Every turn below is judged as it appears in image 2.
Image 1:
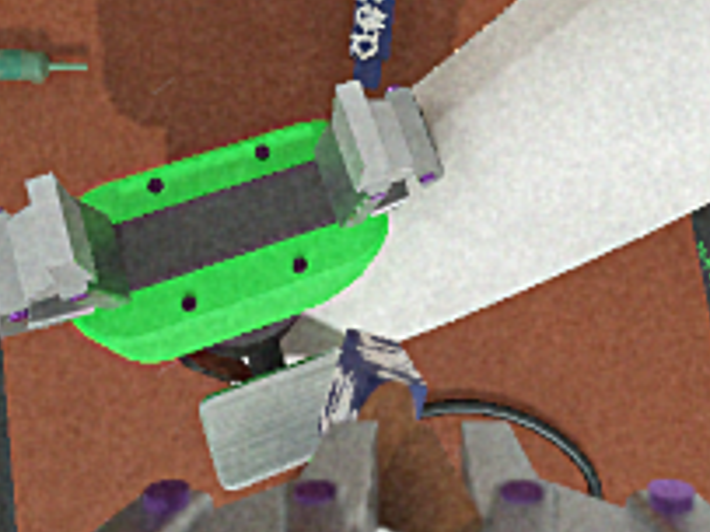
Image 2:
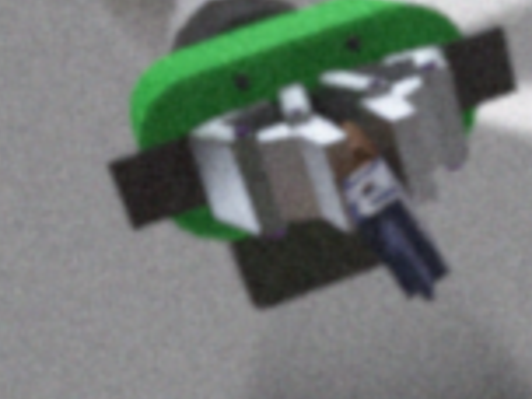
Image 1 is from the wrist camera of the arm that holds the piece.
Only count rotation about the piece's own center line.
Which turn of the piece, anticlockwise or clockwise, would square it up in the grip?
clockwise
